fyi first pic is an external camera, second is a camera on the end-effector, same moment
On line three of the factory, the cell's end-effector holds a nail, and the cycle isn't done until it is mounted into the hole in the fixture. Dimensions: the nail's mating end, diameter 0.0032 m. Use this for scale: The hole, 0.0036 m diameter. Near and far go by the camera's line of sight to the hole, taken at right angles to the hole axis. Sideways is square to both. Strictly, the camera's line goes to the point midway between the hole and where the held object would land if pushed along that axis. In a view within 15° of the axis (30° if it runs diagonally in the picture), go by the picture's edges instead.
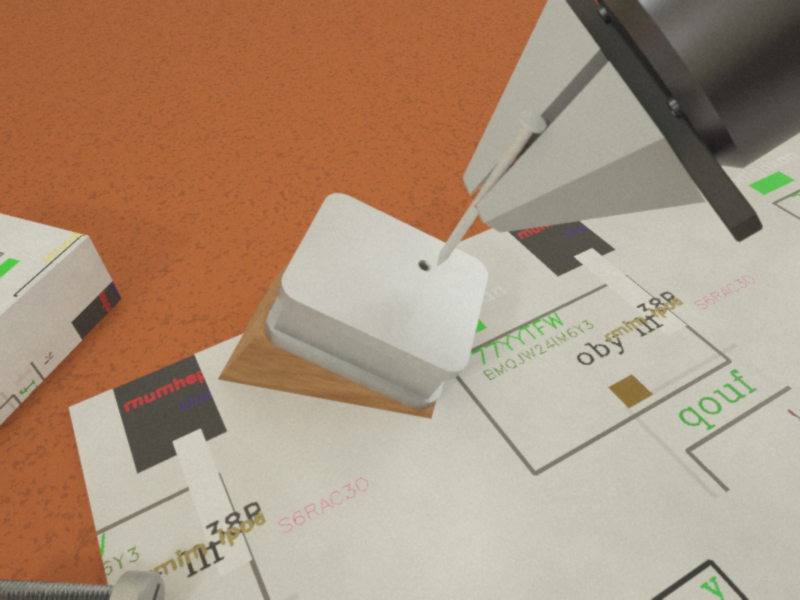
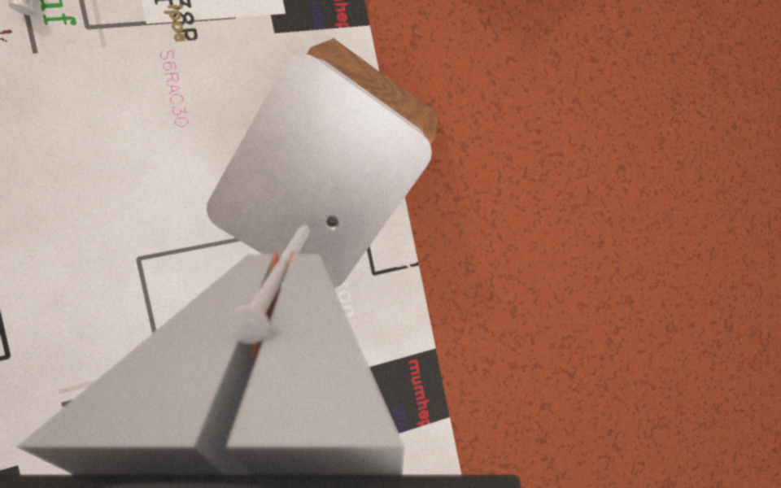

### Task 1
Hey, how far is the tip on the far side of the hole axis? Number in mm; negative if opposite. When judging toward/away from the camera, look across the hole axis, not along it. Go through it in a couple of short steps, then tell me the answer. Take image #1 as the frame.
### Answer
Image #1: tip at (437, 265), hole at (424, 265)
Image #2: tip at (306, 225), hole at (331, 222)
Let g be the gap along the axis, d the offset away from image #1's camera, and s the offset to the right in image #1
s ≈ 3.4 mm
In image #1 it looks 2.1 mm out along the axis: 0.72 g + 0.69 d - 0.01 s = 2.1
In image #2 it looks -6.3 mm across the axis (right is positive): 0.94 d - 0.35 s = -6.3
Solving: g = 8.2 mm, d = -5.4 mm
So: -5.4
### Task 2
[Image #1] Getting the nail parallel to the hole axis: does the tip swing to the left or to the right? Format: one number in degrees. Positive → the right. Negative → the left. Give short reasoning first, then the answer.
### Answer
Tip at (437, 265)
50 mm back along its center line: (517, 143)
If it were straight, that would be at (517, 143)
The difference has a component of 0.0 px to the right
At about 3.98 px/mm, that's 0.0 / 3.98 = 0.0 mm
Its tail end leans asin(0.0 / 50) = 0° that way
So: 0
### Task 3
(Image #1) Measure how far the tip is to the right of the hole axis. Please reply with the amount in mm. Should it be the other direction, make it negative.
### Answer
3.4
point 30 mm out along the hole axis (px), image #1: (464, 202)
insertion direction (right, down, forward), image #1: [-0.36, 0.57, 0.74]
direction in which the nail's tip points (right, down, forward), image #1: [-0.36, 0.57, 0.74]
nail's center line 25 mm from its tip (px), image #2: (288, 256)
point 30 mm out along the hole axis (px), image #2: (316, 257)
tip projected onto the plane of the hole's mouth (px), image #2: (311, 218)
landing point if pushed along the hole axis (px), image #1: (426, 281)
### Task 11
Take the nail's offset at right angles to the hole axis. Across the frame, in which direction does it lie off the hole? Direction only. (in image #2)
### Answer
left
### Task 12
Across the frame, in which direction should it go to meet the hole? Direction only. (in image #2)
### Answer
right
